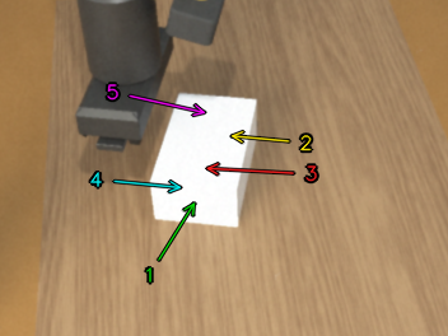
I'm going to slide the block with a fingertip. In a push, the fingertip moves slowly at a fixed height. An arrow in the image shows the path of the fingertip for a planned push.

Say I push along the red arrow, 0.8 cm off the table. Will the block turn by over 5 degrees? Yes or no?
No

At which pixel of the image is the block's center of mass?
(207, 157)

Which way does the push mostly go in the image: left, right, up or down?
left

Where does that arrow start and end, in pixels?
From (293, 173) to (207, 168)
